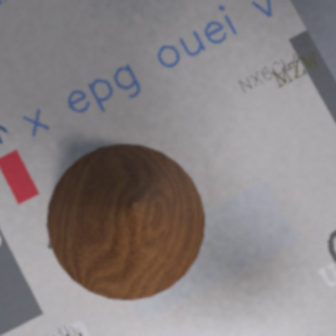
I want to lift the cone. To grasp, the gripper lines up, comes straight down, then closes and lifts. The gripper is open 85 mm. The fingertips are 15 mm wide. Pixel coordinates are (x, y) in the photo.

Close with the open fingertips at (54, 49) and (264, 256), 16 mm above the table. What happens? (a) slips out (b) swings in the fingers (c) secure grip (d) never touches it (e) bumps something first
d
